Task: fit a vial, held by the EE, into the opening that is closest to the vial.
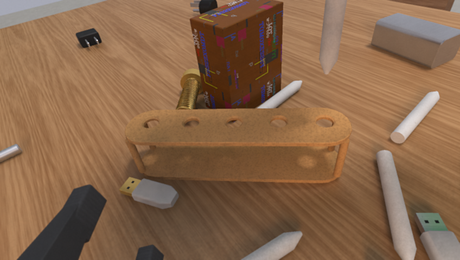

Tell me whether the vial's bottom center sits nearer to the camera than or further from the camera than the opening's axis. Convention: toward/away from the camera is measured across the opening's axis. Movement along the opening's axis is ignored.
further

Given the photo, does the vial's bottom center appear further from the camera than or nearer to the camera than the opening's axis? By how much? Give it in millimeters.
5 mm further
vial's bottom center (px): (326, 73)
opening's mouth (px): (324, 120)
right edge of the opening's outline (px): (333, 122)
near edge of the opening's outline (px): (324, 126)
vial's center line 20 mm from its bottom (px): (330, 40)
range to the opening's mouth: 18.7 cm
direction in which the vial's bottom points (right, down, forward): [0.11, 0.75, 0.66]
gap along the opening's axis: 31 mm
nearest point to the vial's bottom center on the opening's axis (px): (332, 78)
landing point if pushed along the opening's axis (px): (320, 115)
